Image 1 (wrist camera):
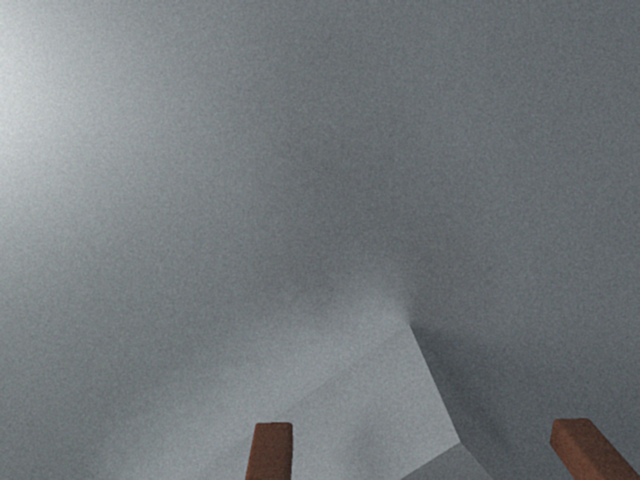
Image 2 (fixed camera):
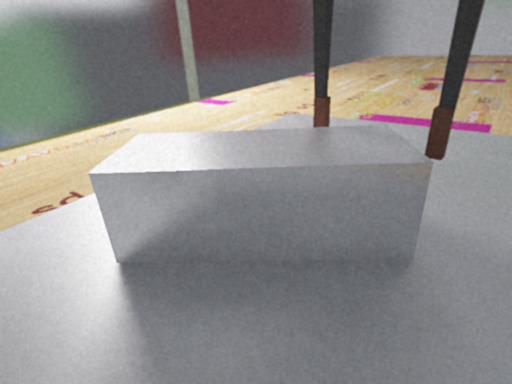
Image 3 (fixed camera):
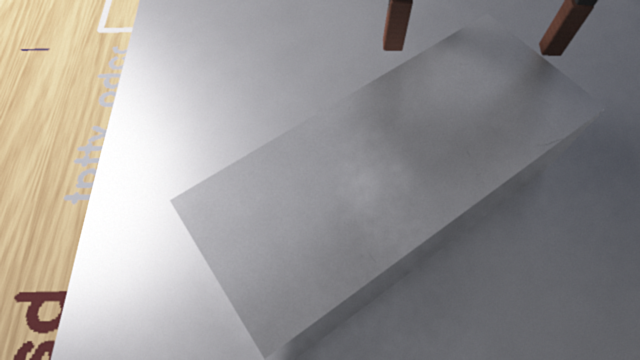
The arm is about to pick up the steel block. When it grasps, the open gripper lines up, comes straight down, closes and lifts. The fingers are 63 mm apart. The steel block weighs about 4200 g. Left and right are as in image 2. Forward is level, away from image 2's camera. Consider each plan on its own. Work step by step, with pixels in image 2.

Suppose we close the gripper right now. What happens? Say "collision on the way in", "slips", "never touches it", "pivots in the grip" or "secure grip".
Open fingertips: [326, 138] and [425, 155]
Their height above the table: 41 mm
Way in: clear.
The fingers overlap it by 12 mm from their tips.
They meet a corner or a slope.
That's too steep for friction to hold.
Answer: slips

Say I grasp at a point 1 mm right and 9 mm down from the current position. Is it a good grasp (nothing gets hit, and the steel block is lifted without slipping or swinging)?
Open fingertips: [327, 151] and [424, 170]
Their height above the table: 31 mm
Way in: clear.
The fingers overlap it by 22 mm from their tips.
They meet a corner or a slope.
That's too steep for friction to hold.
Answer: No.
